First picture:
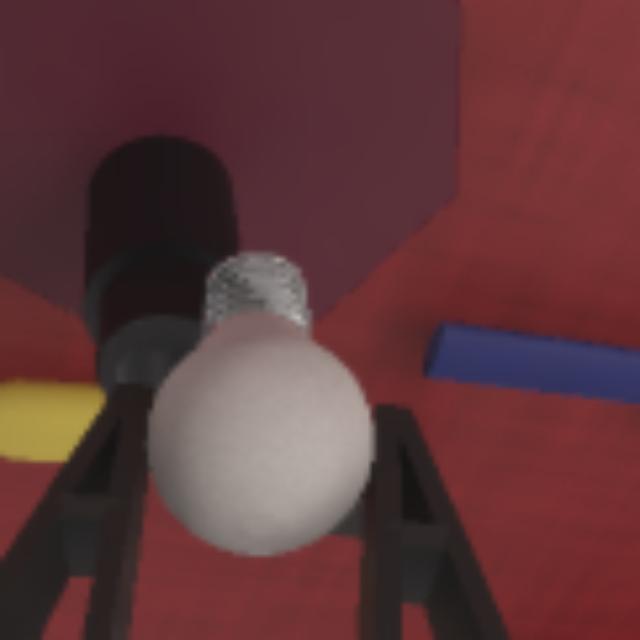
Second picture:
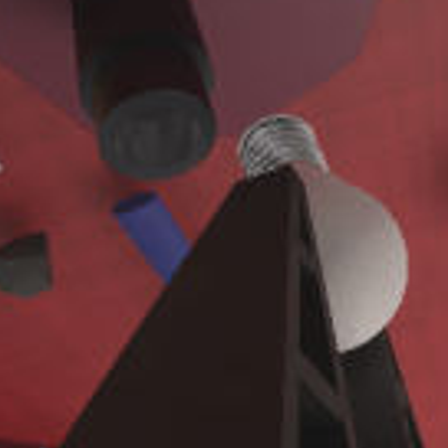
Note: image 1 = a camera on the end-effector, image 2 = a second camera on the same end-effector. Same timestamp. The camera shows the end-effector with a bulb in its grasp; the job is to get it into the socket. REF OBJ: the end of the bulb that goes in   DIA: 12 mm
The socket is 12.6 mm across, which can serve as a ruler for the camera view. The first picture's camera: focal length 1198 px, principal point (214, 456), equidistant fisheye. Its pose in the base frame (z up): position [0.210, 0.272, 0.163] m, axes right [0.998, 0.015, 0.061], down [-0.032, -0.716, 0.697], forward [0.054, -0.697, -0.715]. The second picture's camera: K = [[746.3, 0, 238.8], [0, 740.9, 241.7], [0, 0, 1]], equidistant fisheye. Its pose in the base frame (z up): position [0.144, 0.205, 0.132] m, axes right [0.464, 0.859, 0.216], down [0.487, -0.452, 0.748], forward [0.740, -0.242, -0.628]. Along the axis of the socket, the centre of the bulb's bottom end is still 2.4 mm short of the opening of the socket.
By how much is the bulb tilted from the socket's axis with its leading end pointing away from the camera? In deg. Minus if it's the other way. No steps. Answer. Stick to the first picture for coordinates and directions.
0.3
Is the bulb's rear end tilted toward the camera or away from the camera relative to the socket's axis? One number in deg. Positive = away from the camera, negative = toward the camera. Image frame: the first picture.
-0.3
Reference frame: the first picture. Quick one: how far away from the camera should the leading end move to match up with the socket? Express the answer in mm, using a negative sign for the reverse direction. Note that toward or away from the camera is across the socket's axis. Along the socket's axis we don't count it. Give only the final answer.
13.5
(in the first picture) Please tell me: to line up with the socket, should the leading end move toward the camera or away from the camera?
away
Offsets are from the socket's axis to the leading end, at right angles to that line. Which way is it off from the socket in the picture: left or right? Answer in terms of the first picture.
Right
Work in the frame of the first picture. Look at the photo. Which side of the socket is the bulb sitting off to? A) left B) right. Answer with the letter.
B
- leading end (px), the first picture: (255, 290)
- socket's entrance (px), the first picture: (168, 373)
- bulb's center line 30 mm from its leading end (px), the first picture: (260, 470)
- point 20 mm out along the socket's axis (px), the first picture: (174, 486)
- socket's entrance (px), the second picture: (158, 139)
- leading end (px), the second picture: (275, 142)
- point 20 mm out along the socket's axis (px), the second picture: (180, 238)
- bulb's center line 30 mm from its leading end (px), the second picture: (327, 290)
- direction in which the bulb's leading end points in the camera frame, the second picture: [-0.18, -0.71, 0.68]
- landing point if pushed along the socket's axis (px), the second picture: (271, 132)
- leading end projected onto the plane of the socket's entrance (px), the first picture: (253, 278)
